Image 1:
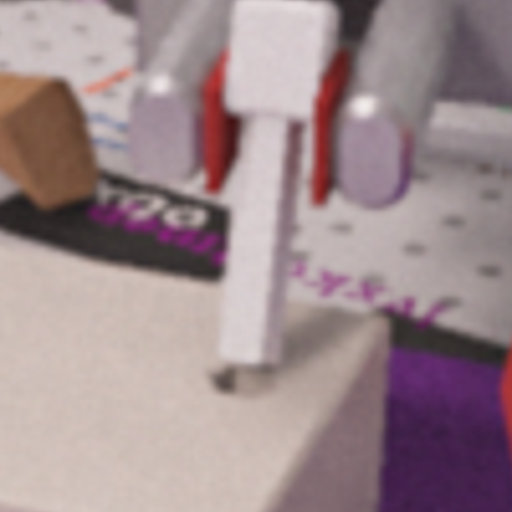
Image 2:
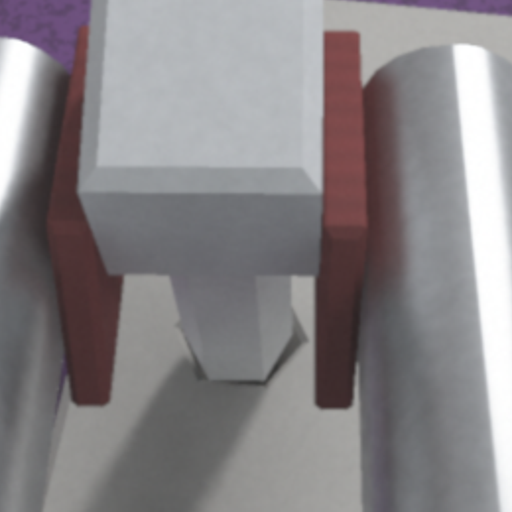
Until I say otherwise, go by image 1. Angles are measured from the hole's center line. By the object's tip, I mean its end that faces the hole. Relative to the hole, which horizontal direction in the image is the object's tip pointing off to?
Left
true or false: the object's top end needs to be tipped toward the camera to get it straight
true
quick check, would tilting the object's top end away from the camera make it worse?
yes
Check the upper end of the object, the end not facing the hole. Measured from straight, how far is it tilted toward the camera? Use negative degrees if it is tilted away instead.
-17°
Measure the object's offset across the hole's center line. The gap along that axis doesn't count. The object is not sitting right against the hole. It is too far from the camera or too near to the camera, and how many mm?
Too far from the camera, by 2 mm.
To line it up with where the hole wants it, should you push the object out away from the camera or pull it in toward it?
Pull in
